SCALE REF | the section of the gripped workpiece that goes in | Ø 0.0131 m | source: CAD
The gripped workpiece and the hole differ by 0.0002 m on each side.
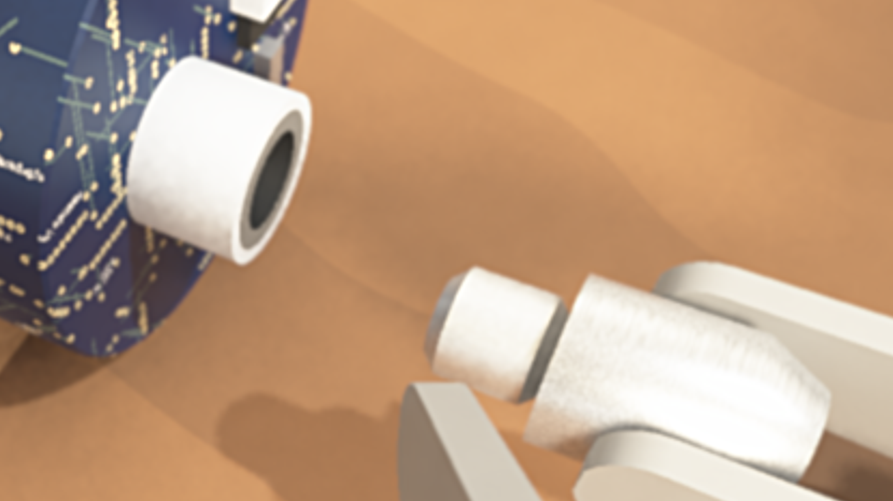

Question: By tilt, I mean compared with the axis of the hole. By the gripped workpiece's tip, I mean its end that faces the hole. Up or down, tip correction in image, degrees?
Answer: Up 2°

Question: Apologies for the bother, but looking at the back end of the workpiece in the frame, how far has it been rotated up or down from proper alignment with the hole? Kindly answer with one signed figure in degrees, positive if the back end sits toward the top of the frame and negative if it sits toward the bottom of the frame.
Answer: +2°

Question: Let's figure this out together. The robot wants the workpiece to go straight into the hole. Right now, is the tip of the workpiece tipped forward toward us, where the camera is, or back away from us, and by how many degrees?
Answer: Back away from us, 3 degrees.

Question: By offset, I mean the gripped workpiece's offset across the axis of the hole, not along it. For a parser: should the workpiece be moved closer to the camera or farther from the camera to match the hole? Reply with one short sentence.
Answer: It should be moved farther from the camera.

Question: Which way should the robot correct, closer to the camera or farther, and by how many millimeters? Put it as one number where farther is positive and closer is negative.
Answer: +7 mm

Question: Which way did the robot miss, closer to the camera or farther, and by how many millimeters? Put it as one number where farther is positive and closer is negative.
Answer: -7 mm

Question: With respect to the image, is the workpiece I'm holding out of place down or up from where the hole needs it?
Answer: down
